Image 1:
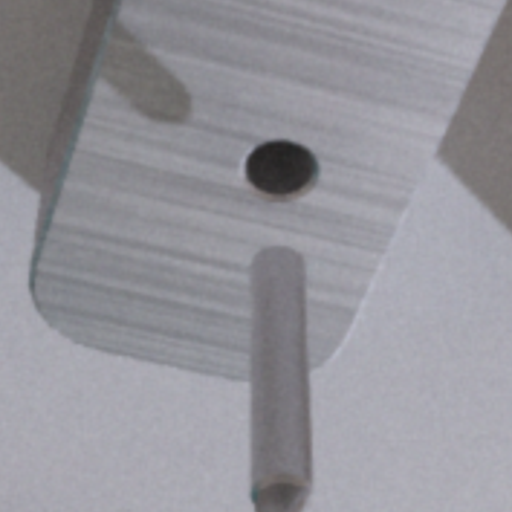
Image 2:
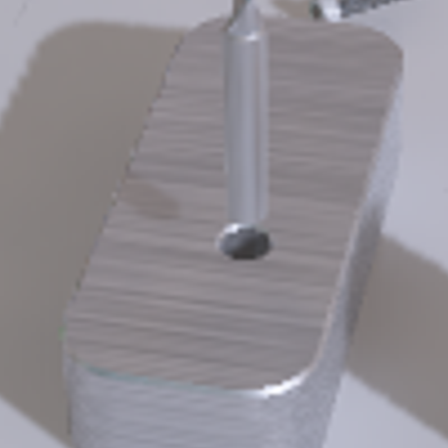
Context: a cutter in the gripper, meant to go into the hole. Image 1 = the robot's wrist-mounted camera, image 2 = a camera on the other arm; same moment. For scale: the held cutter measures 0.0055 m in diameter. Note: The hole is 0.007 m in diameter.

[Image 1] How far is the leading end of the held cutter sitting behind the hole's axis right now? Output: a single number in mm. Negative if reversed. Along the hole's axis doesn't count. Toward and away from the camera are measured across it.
4.8

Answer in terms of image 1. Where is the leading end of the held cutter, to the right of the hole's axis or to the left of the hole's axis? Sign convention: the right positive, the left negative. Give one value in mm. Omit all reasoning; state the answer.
-0.3

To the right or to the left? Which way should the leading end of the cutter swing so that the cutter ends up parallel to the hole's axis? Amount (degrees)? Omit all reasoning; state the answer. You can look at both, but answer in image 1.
0.0°
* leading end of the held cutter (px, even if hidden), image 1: (278, 263)
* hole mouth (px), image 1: (279, 171)
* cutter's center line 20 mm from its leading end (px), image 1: (280, 409)
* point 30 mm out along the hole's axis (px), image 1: (283, 381)
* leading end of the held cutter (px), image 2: (246, 216)
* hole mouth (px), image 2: (245, 241)
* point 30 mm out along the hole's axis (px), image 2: (242, 64)
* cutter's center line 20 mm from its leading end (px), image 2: (244, 96)
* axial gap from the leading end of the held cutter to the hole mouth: 8.6 mm
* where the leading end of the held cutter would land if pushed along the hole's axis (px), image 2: (247, 264)
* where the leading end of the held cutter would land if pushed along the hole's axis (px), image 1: (277, 208)
